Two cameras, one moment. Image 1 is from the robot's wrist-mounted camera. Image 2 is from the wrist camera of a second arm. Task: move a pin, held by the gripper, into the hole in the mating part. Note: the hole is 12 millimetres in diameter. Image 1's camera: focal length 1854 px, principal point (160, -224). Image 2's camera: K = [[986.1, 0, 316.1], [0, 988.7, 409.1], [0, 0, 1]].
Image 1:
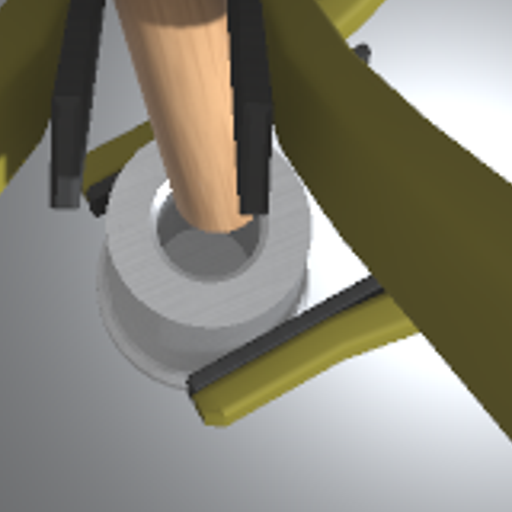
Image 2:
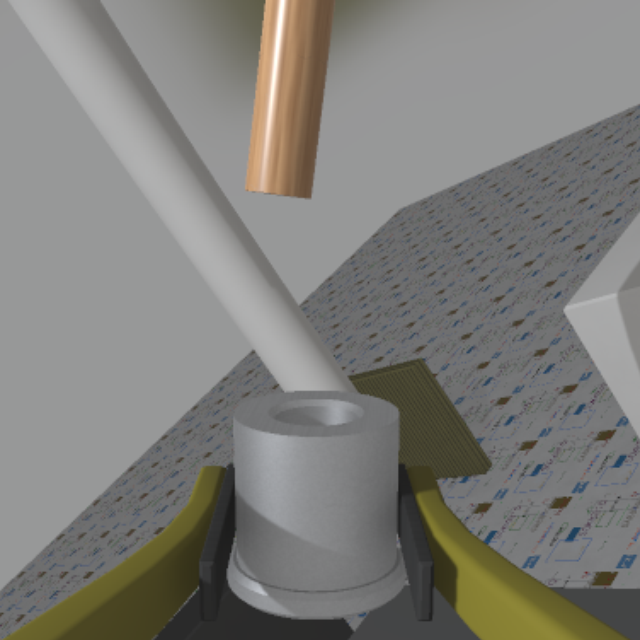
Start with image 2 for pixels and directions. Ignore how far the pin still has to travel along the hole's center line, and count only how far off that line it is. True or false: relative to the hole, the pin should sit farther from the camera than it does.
False

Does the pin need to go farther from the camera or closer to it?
Closer to the camera, by 3 mm.

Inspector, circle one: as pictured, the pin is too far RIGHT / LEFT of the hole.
Left

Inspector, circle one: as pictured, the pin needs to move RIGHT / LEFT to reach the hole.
Right

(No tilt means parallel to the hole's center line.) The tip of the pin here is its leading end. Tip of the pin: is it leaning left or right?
Left.

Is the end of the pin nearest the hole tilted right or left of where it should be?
left

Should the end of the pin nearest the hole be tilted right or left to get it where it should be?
right

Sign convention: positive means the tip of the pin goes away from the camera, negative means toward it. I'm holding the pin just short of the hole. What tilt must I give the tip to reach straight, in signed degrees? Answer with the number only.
4.7
